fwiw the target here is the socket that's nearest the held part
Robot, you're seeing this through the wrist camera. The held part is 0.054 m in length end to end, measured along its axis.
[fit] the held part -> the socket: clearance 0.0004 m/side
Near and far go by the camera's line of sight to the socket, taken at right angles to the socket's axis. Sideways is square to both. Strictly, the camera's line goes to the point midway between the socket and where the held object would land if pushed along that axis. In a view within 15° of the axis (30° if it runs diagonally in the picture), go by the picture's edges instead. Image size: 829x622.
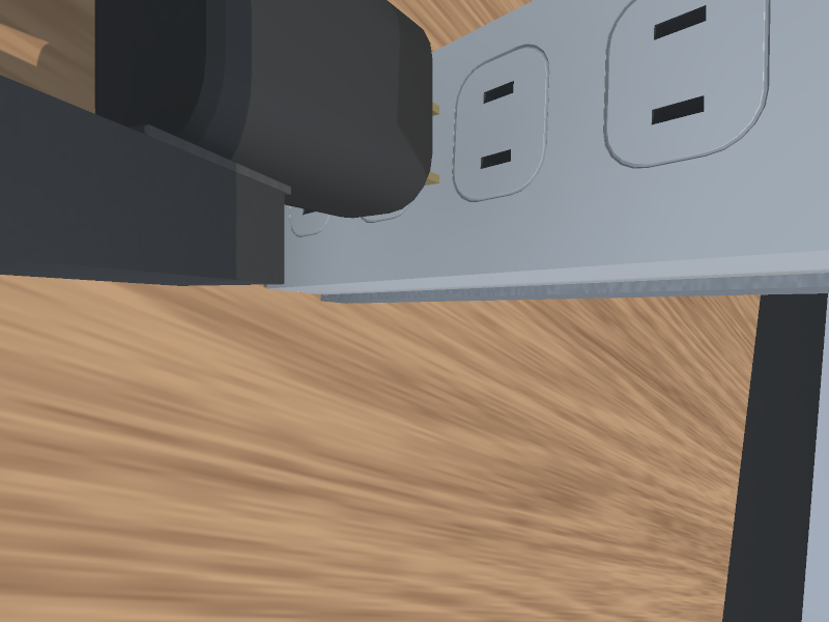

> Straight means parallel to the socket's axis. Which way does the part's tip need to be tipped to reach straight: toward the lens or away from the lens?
Toward the lens, by 13.0°.
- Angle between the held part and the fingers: 17.5°
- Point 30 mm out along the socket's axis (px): [370, 63]
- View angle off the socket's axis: 44.0°
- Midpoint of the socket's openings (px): [496, 125]
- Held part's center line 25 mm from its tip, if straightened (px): [311, 103]

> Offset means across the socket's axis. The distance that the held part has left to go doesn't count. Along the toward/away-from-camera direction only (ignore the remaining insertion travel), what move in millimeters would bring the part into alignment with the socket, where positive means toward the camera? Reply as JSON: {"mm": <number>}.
{"mm": 6.0}
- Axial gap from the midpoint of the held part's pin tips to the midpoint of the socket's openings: 8.9 mm
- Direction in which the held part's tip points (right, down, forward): [0.56, 0.00, 0.83]
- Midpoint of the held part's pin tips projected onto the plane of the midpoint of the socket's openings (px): [457, 160]
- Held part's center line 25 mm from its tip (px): [334, 105]
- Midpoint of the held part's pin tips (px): [426, 148]
